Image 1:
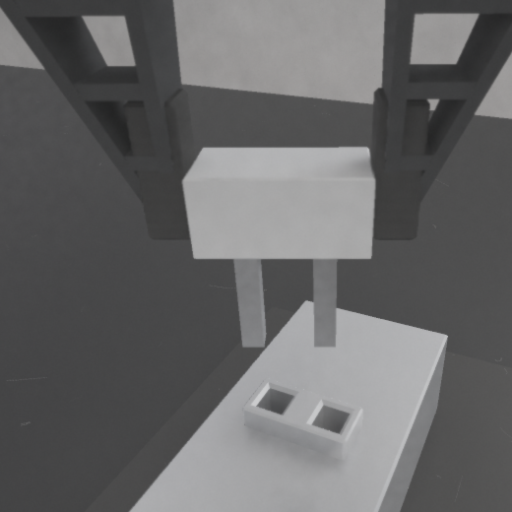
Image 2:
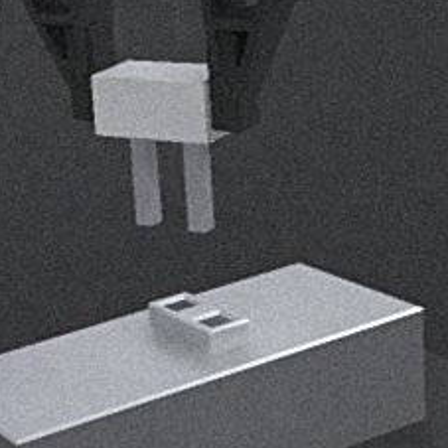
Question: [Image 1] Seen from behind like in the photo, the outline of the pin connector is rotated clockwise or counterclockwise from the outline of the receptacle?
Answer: counterclockwise
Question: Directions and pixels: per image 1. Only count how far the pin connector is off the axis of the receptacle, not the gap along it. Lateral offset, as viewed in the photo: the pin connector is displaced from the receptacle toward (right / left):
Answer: Left
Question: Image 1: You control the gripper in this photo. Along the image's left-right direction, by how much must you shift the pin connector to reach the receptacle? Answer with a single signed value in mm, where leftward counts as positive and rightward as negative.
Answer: -1.9 mm
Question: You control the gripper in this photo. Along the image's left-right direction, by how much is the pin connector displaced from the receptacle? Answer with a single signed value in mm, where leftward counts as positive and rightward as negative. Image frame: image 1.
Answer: +1.9 mm
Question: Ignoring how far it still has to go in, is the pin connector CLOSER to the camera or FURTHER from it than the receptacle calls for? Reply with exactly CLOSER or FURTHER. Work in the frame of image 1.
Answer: CLOSER
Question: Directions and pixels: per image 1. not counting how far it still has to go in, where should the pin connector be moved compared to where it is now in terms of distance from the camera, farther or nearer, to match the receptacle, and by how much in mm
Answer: farther, 3.4 mm
